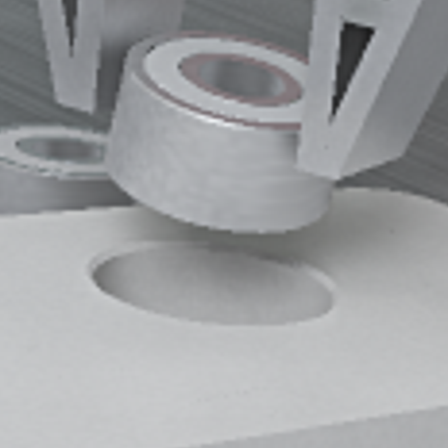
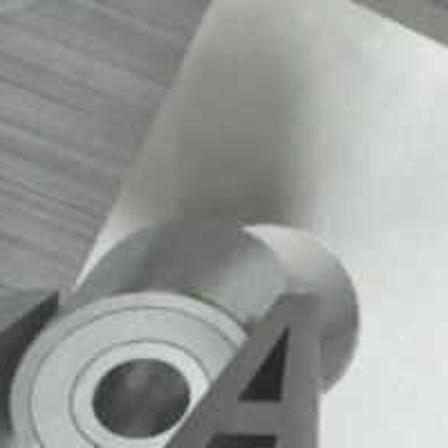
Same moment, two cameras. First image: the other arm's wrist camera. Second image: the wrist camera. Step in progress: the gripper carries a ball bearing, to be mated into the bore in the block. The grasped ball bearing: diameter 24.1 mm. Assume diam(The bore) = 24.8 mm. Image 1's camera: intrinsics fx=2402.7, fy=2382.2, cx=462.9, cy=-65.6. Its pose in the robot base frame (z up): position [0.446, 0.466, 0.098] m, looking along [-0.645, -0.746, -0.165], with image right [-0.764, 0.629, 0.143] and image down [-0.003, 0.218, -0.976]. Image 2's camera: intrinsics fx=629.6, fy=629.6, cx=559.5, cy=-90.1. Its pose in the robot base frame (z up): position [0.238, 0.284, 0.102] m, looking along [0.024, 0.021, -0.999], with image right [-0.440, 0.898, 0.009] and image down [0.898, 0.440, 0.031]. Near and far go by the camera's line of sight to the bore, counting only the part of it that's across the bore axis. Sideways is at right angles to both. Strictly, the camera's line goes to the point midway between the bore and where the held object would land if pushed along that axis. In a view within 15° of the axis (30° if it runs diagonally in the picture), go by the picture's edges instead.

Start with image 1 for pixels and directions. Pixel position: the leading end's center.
(218, 177)

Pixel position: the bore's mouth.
(214, 281)

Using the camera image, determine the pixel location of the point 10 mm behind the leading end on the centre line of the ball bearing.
(238, 92)

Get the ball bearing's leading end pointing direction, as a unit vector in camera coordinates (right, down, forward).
[-0.24, 0.92, 0.31]

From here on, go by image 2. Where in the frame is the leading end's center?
(189, 312)

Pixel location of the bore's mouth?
(264, 318)

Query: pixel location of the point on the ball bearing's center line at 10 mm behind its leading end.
(149, 385)

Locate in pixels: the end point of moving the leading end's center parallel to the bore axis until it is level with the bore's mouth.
(227, 269)

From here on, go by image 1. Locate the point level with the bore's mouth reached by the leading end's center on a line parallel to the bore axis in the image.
(207, 255)

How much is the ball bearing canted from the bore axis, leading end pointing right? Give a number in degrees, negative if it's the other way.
-5

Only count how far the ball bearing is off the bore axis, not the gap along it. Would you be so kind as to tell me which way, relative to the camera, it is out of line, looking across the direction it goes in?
Away from the camera

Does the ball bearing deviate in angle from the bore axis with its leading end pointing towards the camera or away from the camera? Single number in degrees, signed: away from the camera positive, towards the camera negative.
9

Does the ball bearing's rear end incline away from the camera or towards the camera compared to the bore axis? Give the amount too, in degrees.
Towards, 9 degrees

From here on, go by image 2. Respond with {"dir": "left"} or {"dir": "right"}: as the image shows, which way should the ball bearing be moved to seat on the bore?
{"dir": "right"}

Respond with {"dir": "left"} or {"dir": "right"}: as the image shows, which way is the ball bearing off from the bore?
{"dir": "left"}

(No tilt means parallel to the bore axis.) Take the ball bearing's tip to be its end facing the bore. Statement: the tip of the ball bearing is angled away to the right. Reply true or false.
false
